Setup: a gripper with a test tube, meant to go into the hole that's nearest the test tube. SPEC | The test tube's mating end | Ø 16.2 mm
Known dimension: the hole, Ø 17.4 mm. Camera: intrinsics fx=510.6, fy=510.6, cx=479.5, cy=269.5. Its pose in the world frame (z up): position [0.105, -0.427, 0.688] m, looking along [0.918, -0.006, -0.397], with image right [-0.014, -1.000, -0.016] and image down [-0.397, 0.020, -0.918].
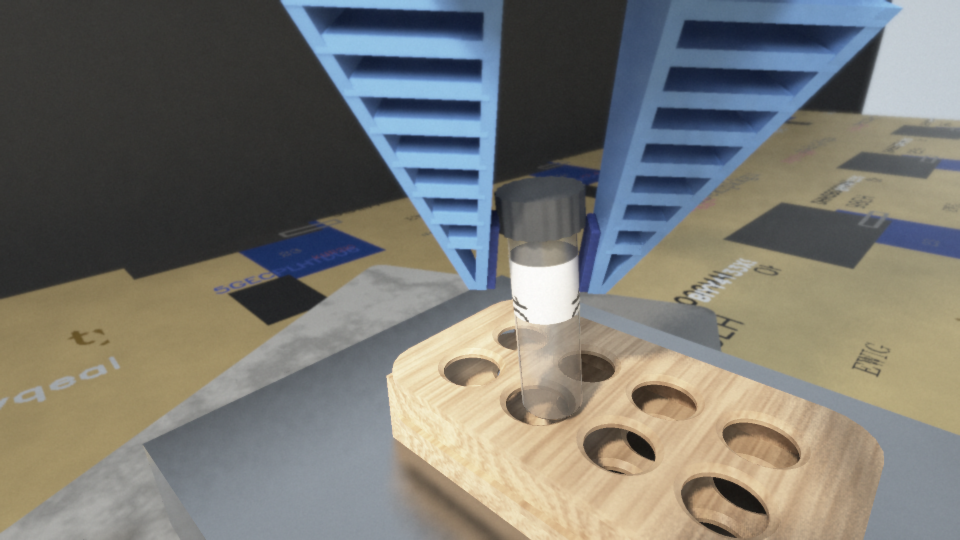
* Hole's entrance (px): [537, 400]
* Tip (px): [552, 401]
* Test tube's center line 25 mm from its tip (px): [547, 322]
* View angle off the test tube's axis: 50°
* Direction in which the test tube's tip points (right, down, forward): [0.11, 0.90, 0.42]
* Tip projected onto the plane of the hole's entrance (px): [552, 404]

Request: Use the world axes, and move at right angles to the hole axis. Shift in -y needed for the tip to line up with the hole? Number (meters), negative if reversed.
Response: -0.0038

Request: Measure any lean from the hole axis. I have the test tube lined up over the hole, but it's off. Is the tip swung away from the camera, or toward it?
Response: Away from the camera.

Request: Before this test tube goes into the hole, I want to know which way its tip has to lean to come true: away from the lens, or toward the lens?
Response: Toward the lens

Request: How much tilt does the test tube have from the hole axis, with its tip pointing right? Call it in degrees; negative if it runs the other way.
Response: 5

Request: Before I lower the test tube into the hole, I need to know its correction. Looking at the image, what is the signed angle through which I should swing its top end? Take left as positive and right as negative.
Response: -5°

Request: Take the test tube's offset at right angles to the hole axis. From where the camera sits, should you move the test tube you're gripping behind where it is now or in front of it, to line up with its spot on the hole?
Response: Behind

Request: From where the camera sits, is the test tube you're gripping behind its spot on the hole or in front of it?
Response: In front

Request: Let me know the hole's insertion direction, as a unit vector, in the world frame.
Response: [0.00, 0.00, -1.00]

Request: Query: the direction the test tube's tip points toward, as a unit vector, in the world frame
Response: [0.02, -0.09, -1.00]
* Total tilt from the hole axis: 5°
